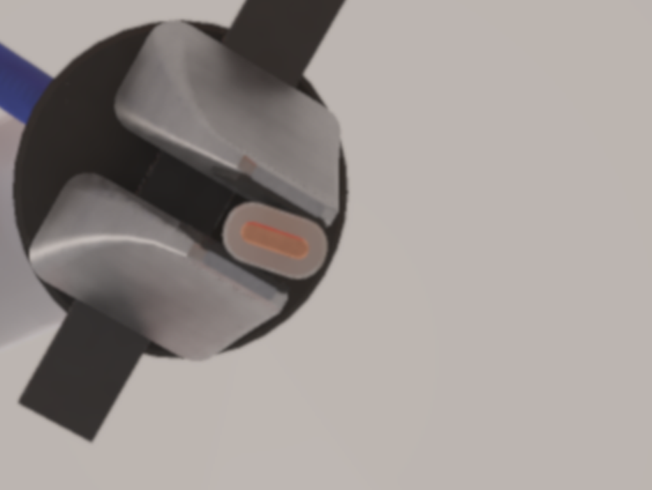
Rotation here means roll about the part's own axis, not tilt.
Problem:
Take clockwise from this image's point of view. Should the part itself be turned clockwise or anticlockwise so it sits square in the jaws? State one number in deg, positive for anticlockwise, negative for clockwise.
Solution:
-11

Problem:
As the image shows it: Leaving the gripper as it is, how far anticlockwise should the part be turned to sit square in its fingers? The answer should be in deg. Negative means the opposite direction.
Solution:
-11
